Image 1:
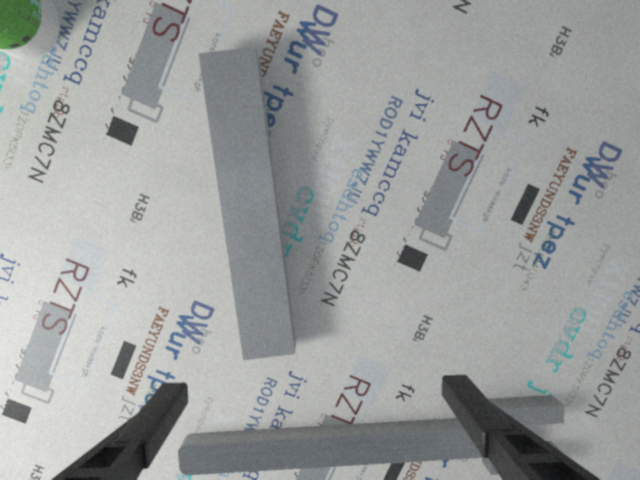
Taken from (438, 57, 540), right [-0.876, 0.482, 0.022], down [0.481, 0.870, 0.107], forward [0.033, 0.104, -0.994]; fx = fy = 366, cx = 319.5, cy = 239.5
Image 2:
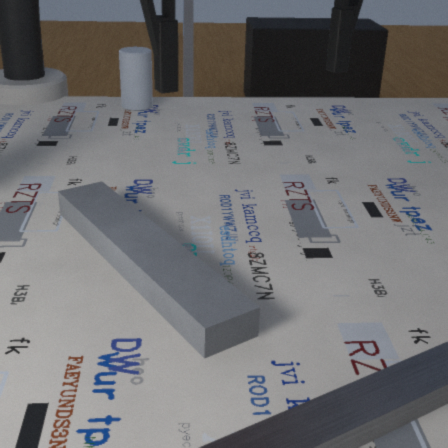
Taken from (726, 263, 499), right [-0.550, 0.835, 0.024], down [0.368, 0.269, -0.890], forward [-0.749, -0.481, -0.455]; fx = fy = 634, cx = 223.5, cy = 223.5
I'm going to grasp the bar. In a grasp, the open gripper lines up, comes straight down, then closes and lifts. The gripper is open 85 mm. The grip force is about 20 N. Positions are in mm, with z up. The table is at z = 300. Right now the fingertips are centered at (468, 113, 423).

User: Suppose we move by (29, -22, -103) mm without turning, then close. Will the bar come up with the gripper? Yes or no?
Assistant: No

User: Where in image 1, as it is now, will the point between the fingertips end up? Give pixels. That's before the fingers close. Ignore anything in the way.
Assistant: (254, 296)

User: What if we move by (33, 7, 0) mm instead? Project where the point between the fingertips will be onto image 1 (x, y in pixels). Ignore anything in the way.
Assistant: (241, 450)

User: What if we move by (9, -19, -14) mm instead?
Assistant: (269, 337)

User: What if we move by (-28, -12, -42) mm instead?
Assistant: (356, 289)

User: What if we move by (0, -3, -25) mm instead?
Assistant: (311, 350)

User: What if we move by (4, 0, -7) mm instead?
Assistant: (305, 383)

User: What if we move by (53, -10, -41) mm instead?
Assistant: (201, 377)

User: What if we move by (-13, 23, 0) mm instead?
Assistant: (379, 426)

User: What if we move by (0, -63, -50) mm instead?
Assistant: (247, 217)
